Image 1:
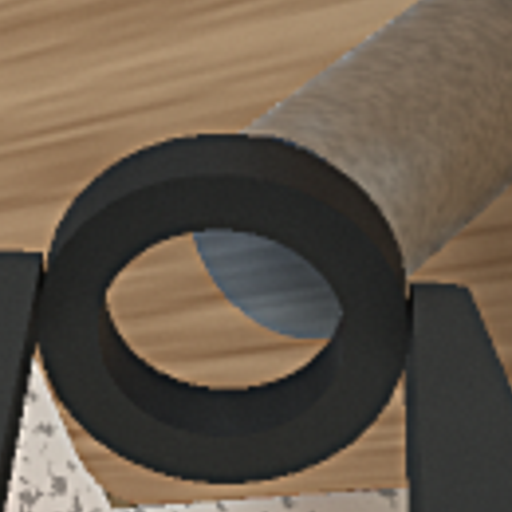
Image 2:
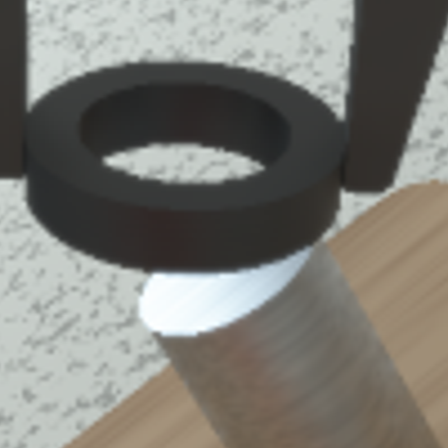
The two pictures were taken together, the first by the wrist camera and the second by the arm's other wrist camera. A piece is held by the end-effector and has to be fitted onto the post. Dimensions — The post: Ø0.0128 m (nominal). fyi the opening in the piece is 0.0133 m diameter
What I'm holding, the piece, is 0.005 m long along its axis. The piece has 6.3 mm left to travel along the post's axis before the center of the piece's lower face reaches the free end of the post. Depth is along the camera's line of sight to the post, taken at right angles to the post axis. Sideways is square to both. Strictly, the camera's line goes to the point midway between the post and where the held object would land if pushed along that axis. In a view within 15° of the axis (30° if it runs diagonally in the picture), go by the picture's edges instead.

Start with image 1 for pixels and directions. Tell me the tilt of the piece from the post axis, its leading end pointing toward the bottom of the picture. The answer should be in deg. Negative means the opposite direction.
-23
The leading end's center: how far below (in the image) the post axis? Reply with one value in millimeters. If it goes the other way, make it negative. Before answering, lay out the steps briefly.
Leading end at (224, 290), post at (283, 239)
Gap along the axis ≈ 6.3 mm
Pushed straight on, it lands at (283, 242)
Its miss has a component of 2.2 px toward the bottom of the picture
Scale that way ≈ 17.56 px/mm
Offset = 2.2 / 17.56 = 0.1 mm
So: 0.1
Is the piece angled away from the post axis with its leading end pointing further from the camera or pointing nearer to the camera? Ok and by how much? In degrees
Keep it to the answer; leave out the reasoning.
Further, 20°
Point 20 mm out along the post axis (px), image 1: (80, 405)
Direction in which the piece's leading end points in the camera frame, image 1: [0.08, -0.61, 0.79]
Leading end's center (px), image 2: (182, 194)
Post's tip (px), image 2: (226, 268)
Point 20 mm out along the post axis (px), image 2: (74, 16)
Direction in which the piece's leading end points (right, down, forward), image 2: [-0.02, 0.84, 0.55]
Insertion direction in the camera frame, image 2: [0.48, 0.74, 0.47]
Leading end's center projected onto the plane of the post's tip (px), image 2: (227, 269)
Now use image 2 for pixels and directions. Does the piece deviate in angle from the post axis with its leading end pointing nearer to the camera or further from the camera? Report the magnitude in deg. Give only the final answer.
Further, 9°
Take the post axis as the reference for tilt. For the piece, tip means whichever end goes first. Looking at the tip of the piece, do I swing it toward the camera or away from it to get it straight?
Toward
